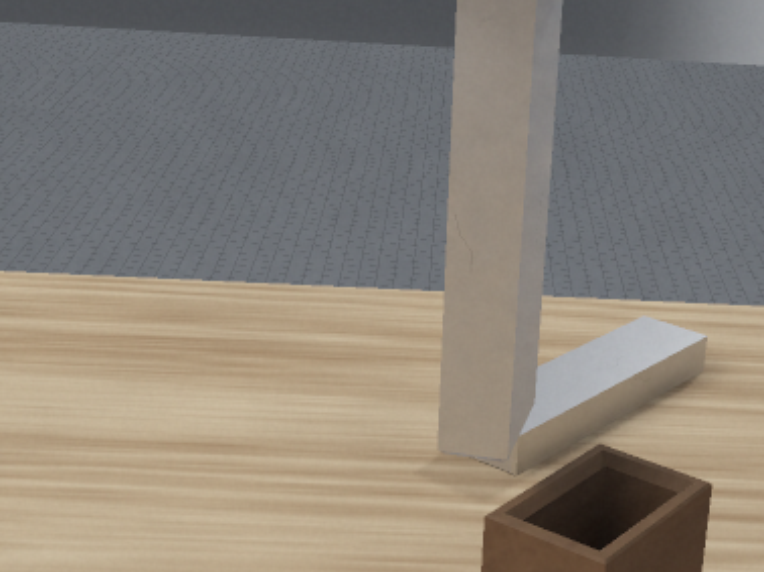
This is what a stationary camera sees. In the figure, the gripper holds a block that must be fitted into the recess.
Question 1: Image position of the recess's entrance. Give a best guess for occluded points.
x=602, y=497

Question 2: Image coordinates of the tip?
x=487, y=430

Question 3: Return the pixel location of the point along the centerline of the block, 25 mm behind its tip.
x=497, y=262

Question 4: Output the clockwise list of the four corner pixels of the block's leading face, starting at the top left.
x=473, y=401, x=528, y=409, x=502, y=462, x=444, y=453

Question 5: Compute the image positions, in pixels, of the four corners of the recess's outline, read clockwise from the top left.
x=520, y=512, x=606, y=456, x=680, y=483, x=597, y=543

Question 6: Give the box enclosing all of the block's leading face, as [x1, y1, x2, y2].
[444, 401, 528, 462]

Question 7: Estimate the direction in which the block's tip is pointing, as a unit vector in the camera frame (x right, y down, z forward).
[-0.07, 0.92, 0.38]

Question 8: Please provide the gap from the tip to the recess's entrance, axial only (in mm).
4.4

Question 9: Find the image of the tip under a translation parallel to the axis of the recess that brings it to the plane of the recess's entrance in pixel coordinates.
x=485, y=458

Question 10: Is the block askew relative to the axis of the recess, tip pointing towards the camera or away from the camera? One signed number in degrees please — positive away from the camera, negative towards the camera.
0

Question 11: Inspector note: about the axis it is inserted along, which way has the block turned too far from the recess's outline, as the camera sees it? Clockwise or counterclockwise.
counterclockwise

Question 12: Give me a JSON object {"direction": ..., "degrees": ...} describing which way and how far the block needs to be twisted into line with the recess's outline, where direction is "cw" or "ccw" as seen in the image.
{"direction": "cw", "degrees": 23}

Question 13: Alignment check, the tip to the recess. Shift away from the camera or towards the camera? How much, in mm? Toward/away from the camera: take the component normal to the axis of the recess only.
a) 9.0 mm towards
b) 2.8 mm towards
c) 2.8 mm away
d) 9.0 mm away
a

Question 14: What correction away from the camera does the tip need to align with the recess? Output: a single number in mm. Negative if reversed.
-9.0

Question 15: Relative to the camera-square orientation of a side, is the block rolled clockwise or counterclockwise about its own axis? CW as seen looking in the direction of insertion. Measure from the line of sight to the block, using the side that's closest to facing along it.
Clockwise

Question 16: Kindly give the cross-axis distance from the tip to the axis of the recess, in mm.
18.7
